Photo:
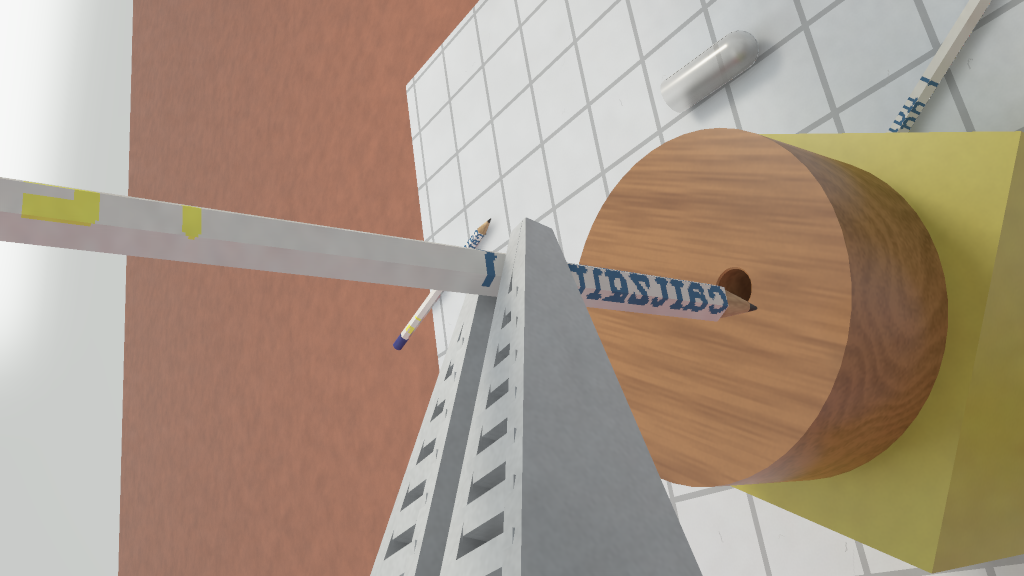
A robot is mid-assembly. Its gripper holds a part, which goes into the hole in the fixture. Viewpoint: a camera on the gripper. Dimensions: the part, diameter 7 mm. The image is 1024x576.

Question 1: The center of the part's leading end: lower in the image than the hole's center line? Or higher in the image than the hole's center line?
lower
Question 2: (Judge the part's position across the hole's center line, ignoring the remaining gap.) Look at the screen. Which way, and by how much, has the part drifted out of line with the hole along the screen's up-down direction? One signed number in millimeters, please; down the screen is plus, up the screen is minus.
+3.0 mm
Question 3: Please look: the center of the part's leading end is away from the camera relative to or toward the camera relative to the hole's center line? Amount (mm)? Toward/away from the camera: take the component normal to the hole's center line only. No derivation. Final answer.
14.8 mm toward
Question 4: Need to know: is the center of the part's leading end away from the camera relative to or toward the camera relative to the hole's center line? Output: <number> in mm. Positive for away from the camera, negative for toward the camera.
-14.8
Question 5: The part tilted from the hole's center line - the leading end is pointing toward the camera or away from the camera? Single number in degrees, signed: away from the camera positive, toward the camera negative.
-0.3
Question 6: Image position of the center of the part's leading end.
(755, 308)
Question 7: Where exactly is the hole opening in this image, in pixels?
(733, 289)
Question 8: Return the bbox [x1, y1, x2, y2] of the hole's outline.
[716, 268, 750, 310]
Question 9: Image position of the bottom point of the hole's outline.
(730, 310)
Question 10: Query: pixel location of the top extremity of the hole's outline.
(736, 268)
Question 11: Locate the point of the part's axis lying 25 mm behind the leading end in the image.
(659, 295)
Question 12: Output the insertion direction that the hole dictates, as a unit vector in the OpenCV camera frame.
[0.81, 0.10, 0.58]
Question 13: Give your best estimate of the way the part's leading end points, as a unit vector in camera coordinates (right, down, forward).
[0.81, 0.10, 0.58]
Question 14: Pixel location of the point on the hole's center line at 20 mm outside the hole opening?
(665, 279)
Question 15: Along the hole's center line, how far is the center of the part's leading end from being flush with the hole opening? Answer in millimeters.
11.1 mm
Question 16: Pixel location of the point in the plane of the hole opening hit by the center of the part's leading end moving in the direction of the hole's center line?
(792, 313)
